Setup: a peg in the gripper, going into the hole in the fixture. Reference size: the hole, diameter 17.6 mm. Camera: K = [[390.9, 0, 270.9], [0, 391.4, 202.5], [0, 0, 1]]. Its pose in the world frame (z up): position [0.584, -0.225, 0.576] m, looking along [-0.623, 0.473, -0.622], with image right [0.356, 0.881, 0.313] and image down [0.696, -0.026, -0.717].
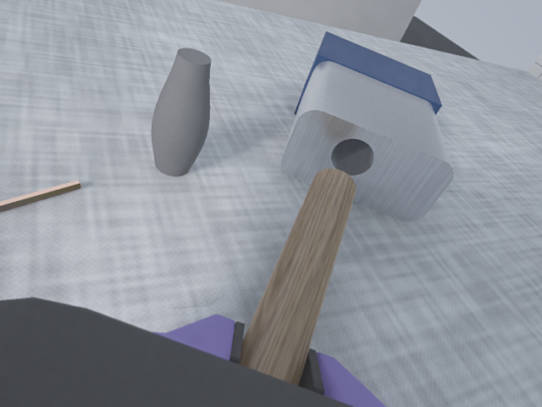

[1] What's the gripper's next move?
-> Tilt the peg's rear end 9 degrees to the right and 5 degrees nearer to the camera, pivoting on its leading end. Move the peg 5.9 mm to the right and 2.3 mm further from the camera. Then push it straight in.

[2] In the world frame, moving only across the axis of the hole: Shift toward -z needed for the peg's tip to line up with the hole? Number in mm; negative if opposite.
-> 0.1

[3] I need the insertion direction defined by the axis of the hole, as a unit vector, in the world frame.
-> [-0.83, 0.55, 0.00]

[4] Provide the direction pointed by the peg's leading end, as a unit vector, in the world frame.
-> [-0.76, 0.64, 0.13]
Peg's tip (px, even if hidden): (334, 184)
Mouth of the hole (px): (352, 157)
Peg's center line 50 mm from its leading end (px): (295, 293)
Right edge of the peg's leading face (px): (353, 188)
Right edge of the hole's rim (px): (373, 159)
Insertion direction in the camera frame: [0.19, -0.59, 0.78]
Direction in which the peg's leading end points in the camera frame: [0.33, -0.64, 0.70]

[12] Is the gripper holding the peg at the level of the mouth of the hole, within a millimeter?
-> No
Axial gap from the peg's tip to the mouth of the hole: 24.8 mm
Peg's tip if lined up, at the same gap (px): (350, 191)
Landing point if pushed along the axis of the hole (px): (338, 151)
